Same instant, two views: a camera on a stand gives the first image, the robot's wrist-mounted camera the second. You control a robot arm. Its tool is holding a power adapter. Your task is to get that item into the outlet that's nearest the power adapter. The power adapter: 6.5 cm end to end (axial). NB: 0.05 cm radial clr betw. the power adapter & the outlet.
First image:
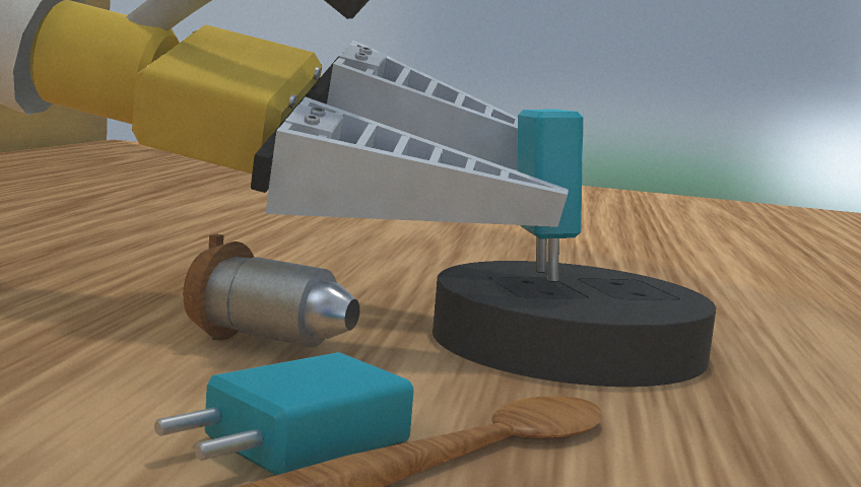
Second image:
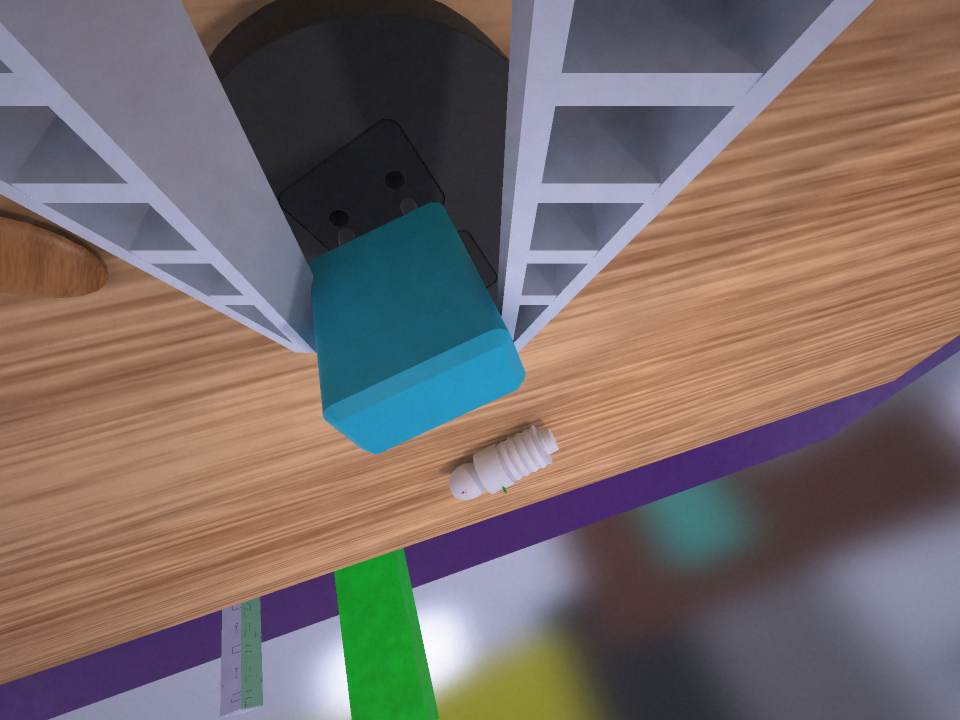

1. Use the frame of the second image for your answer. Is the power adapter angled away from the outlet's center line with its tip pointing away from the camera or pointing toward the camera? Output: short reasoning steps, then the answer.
If it were straight, the power adapter would be seen about 35° from end-on
It's seen about 30° from end-on
Its tail end leans 35 - 30 = 5° toward the camera, so its tip points away from the camera
So: away
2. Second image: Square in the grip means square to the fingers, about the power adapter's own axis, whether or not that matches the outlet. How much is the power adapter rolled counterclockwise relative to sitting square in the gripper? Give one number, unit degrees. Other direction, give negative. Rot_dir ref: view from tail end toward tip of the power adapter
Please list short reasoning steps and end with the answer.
Across its tip, its midline runs from (339,237) to (414,201)
Square in the fingers, that would run from (333,226) to (417,212)
So it's rolled about 18° counterclockwise
So: 18
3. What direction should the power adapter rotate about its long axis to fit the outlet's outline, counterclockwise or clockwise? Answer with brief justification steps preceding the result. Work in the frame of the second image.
Across its tip, its midline runs from (339,237) to (414,201)
Matched to the outlet, that would run from (343,242) to (411,195)
So it's rolled about 9° clockwise
So: counterclockwise
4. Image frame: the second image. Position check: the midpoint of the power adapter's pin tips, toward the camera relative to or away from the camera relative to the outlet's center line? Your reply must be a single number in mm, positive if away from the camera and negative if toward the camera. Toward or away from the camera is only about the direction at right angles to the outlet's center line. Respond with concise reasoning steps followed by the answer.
The second image: tip at (376,219), outlet at (367,200)
The first image: tip at (547,276), outlet at (537,287)
Let g be the gap along the axis, d the offset away from the second image's camera, and s the offset to the right in the second image
s ≈ 1.0 mm
In the second image it looks 5.2 mm out along the axis: 0.54 g + 0.84 d - 0.01 s = 5.2
In the first image it looks 4.7 mm out along the axis: 0.98 g + 0.01 d + 0.2 s = 4.7
Solving: g = 4.6 mm, d = 3.3 mm
So: 3.3
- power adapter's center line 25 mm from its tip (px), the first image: (547,214)
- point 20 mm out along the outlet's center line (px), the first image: (542,238)
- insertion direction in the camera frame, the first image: [-0.08, 0.98, 0.18]
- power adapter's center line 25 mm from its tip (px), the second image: (393,272)
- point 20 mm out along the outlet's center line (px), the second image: (380,245)
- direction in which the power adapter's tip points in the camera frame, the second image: [-0.31, -0.71, 0.63]
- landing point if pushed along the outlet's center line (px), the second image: (373,209)
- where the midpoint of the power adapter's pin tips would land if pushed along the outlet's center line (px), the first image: (545,287)
